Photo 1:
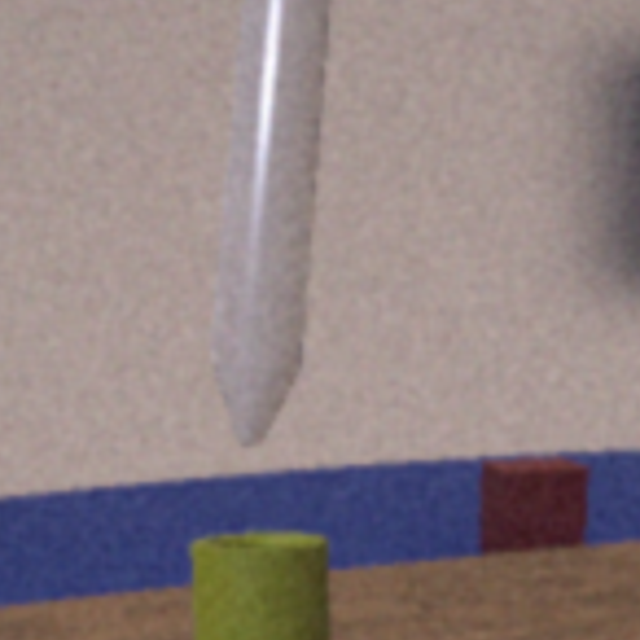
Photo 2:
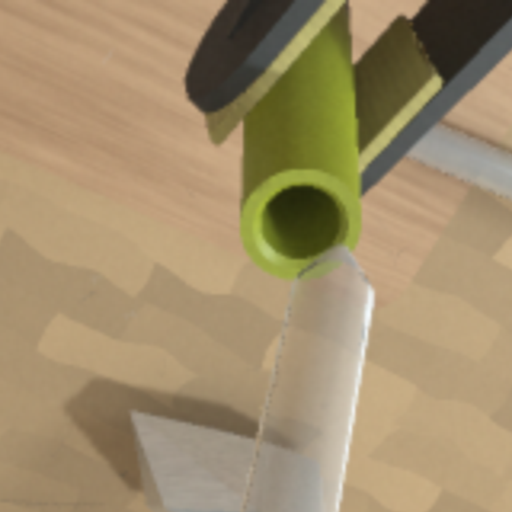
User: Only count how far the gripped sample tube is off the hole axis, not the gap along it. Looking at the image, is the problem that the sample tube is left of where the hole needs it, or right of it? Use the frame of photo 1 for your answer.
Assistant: It's left of it.
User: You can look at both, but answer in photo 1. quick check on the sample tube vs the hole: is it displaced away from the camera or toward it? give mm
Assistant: toward the camera, 5.1 mm
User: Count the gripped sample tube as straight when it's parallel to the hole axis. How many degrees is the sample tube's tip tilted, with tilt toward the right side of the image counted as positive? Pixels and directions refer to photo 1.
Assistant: -6°
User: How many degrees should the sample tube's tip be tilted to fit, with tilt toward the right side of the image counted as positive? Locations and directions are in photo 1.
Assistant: 6°
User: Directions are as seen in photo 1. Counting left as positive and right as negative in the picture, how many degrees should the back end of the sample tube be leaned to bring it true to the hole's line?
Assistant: 6°
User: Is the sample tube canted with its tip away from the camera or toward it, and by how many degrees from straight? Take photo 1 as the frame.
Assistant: Tip toward the camera, 5°
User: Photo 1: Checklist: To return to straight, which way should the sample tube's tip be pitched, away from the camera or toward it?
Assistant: The tip should be pitched 5° away from the camera.
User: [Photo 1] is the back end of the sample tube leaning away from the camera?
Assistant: yes
